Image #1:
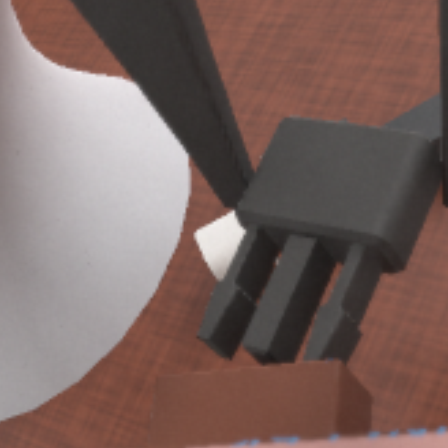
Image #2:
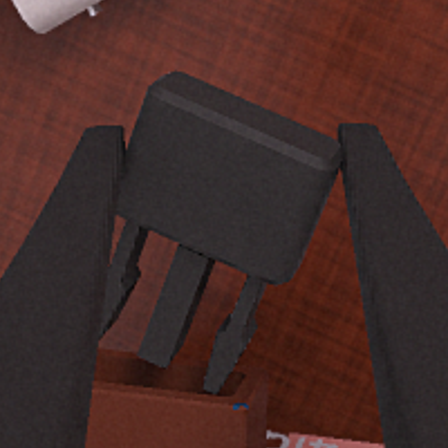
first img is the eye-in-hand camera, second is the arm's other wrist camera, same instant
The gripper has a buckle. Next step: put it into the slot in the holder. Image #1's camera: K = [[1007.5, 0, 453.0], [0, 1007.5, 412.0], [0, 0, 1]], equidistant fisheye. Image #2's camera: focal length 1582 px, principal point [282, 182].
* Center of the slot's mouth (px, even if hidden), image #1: [263, 385]
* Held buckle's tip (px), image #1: [264, 361]
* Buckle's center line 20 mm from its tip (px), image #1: [323, 228]
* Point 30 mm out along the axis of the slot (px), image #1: [286, 187]
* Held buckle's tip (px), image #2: [159, 353]
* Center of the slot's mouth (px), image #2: [160, 375]
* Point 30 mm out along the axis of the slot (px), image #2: [160, 151]
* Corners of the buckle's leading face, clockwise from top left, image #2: [103, 312], [232, 371], [216, 395], [84, 334]
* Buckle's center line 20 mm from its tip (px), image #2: [210, 218]
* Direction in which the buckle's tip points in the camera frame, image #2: [-0.34, 0.86, 0.37]
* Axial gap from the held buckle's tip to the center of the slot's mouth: 3.2 mm
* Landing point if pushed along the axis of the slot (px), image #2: [159, 375]
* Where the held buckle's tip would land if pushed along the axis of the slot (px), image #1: [262, 384]

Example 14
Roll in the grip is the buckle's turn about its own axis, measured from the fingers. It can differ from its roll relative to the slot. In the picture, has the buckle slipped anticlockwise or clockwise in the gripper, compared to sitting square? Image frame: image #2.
clockwise

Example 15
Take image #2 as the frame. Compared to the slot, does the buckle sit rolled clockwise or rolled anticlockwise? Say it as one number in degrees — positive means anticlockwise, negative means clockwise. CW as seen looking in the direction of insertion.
-0.8

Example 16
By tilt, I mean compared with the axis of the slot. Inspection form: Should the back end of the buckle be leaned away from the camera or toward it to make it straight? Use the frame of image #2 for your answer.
The back end should be leaned 6.2° away from the camera.

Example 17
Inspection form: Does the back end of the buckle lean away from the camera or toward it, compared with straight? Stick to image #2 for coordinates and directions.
The back end leans 6.2° toward the camera.

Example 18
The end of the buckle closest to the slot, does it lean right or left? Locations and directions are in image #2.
It leans left.
